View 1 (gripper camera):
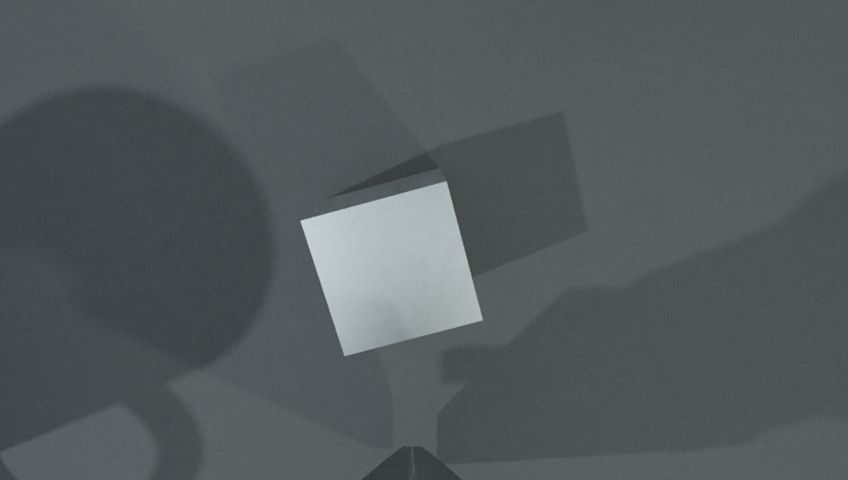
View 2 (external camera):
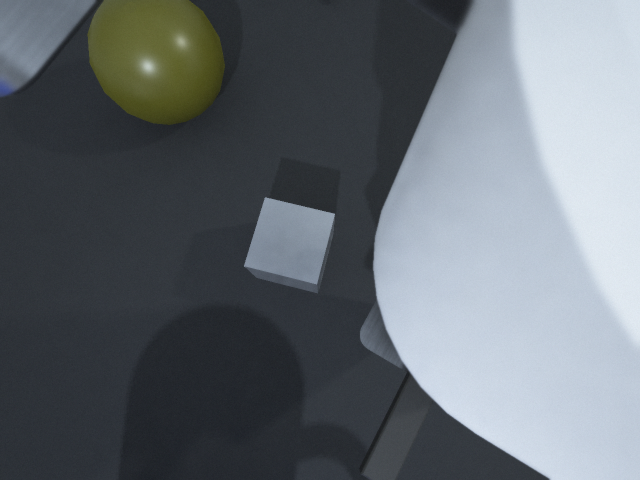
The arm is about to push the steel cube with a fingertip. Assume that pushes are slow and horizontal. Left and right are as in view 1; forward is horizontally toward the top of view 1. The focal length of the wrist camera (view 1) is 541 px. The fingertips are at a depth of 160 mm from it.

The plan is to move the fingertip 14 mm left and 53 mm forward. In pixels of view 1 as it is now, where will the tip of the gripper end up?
[360, 300]

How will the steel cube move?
It slides, and turns clockwise by about 20° (seen from above).

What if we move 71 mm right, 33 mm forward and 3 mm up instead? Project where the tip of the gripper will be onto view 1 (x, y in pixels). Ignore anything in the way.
[665, 371]

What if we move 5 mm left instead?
[395, 470]
